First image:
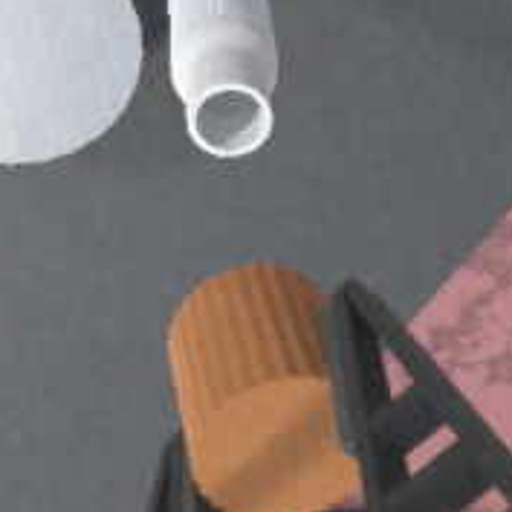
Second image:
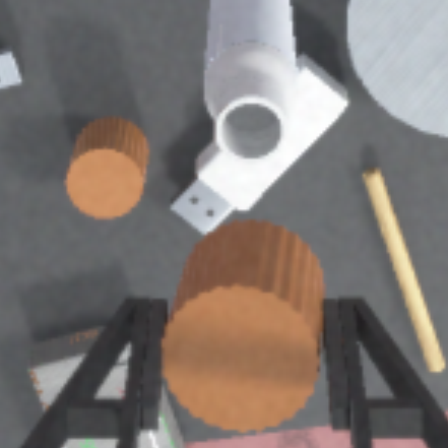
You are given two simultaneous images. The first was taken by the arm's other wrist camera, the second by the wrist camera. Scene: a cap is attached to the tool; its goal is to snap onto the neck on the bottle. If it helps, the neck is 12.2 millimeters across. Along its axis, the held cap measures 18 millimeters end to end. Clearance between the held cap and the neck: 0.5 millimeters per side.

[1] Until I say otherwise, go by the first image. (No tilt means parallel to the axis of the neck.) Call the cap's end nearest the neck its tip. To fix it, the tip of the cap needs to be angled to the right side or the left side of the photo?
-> It needs to be angled to the right side.
